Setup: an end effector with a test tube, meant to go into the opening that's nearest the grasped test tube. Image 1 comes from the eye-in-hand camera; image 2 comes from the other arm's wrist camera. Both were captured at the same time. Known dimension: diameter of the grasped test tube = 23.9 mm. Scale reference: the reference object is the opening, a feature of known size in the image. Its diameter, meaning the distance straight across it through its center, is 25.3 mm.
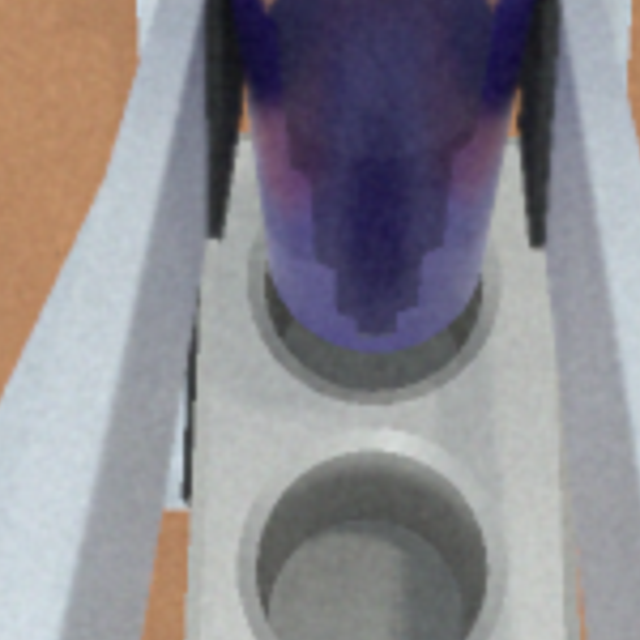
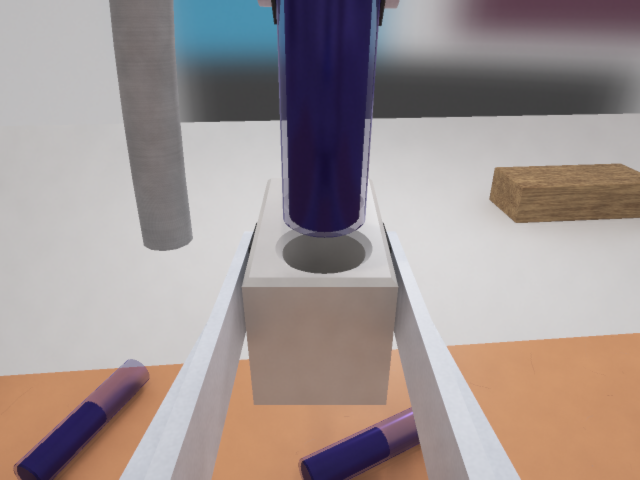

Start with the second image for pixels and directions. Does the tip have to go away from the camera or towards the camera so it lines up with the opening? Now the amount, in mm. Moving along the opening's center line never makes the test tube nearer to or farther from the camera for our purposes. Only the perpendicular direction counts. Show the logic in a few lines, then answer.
The second image: tip at (324, 219), opening at (323, 246)
The first image: tip at (375, 247), opening at (374, 277)
Let g be the gap along the axis, d the offset away from the second image's camera, and s the offset to the right in the second image
s ≈ 0.0 mm
In the second image it looks 7.9 mm out along the axis: 0.86 g + 0.52 d = 7.9
In the first image it looks 3.3 mm out along the axis: 0.28 g - 0.96 d - 0.05 s = 3.3
Solving: g = 9.6 mm, d = -0.6 mm
Answer: 0.6 mm away
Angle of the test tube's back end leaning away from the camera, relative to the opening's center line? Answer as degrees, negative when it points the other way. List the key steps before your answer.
Tip at (324, 219)
50 mm back along its center line: (327, 32)
If it were straight, that would be at (325, 32)
The difference has a component of 0.0 px towards the camera
At about 0.52 px/mm, that's 0.0 / 0.52 = 0.0 mm
Its back end leans asin(0.0 / 50) = 0° that way
Answer: 0
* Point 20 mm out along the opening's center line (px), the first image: (378, 224)
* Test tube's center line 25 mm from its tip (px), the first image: (378, 173)
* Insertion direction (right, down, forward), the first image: [-0.02, 0.42, 0.91]
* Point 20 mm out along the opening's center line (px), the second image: (324, 185)
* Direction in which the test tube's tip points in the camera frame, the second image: [-0.01, 0.86, 0.51]
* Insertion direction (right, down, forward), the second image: [0.00, 0.86, 0.50]
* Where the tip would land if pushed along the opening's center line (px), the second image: (324, 247)
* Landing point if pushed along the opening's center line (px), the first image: (374, 272)
